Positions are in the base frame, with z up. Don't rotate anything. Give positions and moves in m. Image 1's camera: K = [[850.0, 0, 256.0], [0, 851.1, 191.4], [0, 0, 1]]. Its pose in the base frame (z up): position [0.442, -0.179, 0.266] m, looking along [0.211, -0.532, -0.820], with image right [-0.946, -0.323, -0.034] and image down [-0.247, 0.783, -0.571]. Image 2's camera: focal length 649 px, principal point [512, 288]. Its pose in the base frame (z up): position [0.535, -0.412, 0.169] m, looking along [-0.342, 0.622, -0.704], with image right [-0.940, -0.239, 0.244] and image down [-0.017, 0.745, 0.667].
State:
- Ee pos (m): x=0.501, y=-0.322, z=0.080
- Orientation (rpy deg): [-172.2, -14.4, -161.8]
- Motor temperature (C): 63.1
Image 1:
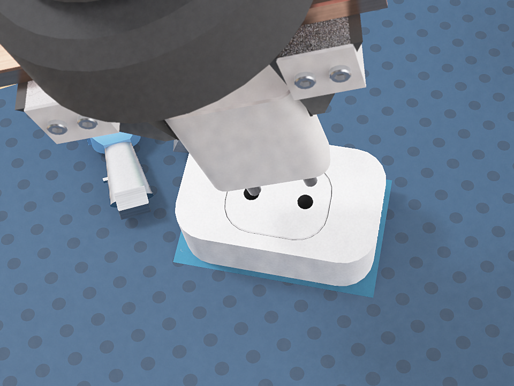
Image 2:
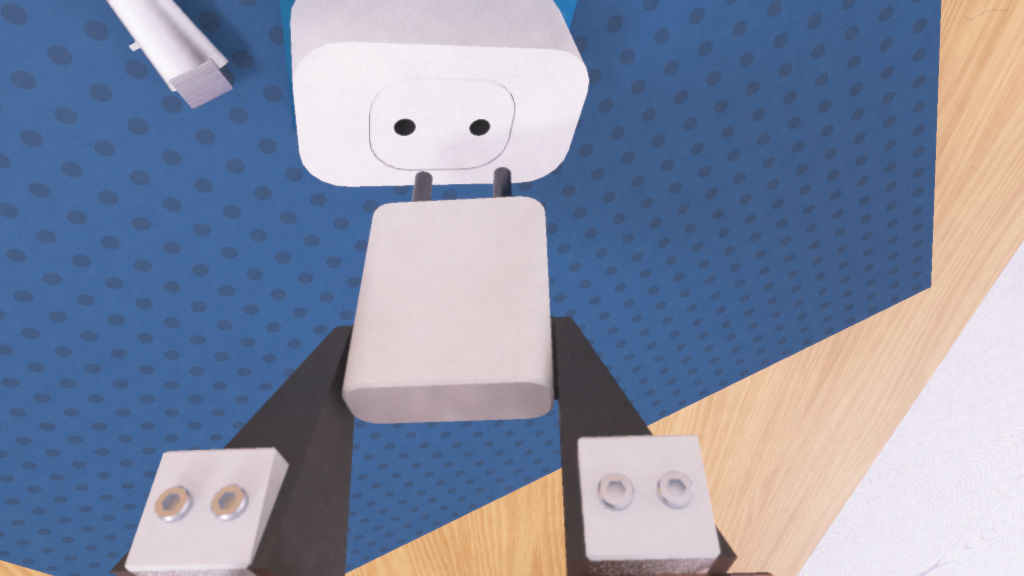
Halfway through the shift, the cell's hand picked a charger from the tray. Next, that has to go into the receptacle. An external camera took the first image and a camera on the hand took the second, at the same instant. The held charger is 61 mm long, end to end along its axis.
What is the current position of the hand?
x=0.501, y=-0.322, z=0.080
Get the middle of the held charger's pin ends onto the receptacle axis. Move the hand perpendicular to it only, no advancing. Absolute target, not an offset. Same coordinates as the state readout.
x=0.504, y=-0.324, z=0.080
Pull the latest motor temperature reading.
63.1 C
